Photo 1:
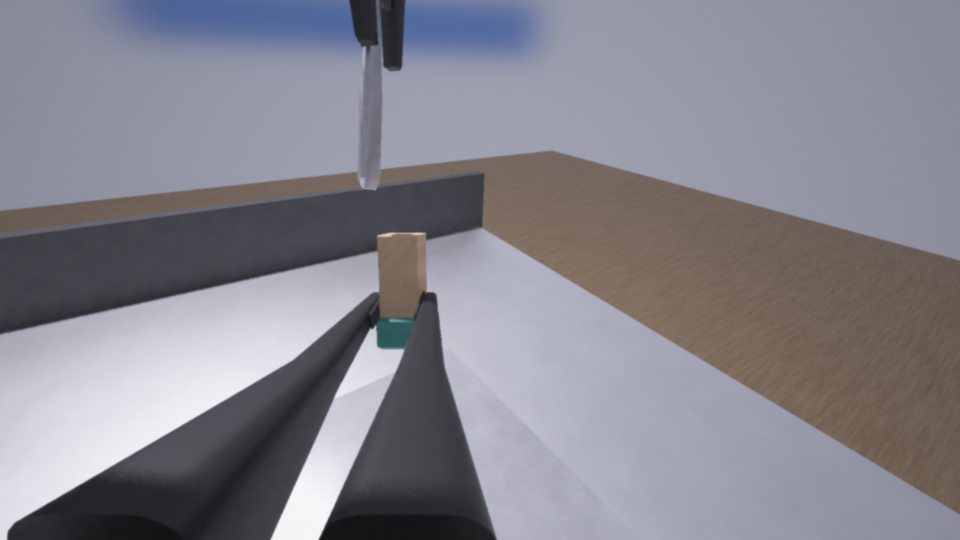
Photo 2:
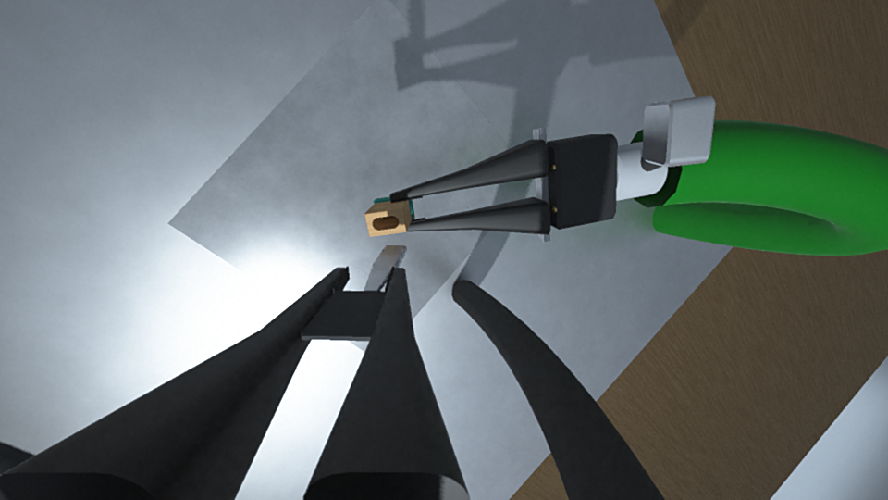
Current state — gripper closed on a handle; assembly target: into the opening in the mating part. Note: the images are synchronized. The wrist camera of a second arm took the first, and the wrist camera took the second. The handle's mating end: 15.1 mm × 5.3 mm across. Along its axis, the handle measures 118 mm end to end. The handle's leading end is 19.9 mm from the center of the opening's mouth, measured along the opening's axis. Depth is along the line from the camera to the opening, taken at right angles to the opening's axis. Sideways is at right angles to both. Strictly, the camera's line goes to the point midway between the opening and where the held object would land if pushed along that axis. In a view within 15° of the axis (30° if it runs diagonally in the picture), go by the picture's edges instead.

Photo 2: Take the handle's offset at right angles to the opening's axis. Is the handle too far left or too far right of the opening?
right
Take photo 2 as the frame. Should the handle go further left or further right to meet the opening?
left
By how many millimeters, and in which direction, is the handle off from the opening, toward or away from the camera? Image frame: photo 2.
4.9 mm away from the camera
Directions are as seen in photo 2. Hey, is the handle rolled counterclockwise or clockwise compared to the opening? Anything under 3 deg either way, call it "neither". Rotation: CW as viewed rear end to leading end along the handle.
Clockwise
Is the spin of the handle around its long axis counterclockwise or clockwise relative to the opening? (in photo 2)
Clockwise
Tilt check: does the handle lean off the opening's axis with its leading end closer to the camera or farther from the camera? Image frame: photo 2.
Farther
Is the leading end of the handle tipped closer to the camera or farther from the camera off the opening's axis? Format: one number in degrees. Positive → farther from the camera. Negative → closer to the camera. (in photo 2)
3
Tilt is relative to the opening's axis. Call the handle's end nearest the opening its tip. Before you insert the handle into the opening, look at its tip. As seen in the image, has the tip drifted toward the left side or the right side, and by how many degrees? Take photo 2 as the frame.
The right side, 2 degrees
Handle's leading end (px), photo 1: (368, 188)
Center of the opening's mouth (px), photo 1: (403, 234)
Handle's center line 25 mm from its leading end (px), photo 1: (370, 128)
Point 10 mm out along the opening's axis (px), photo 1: (402, 212)
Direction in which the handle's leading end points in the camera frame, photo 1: [-0.07, 0.99, 0.14]
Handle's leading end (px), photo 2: (396, 247)
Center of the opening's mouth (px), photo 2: (385, 223)
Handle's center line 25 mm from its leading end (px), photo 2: (390, 258)
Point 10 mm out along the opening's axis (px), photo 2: (383, 226)
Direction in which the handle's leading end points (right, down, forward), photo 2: [0.02, -0.27, 0.96]
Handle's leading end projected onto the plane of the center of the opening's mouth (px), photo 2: (400, 238)
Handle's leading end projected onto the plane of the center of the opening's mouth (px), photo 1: (370, 234)
